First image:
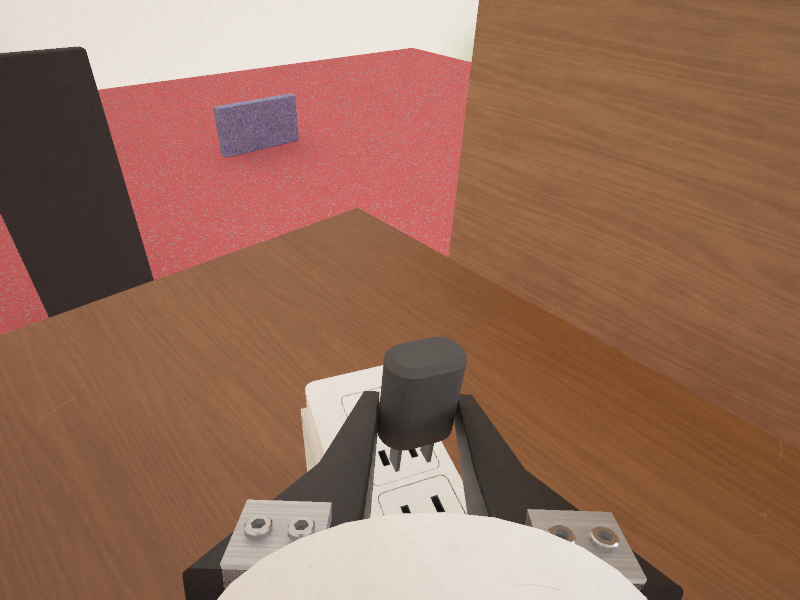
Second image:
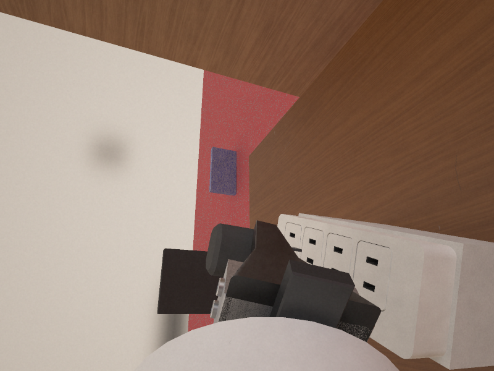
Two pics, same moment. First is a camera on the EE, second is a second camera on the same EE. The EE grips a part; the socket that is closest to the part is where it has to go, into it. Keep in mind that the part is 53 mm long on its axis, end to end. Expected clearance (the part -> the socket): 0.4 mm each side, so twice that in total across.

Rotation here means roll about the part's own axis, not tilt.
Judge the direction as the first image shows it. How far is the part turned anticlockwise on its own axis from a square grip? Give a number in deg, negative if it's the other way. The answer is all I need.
24

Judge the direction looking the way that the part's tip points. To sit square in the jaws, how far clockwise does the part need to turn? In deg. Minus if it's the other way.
24

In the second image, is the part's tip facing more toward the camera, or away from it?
away

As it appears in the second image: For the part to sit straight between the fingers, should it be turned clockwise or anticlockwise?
clockwise
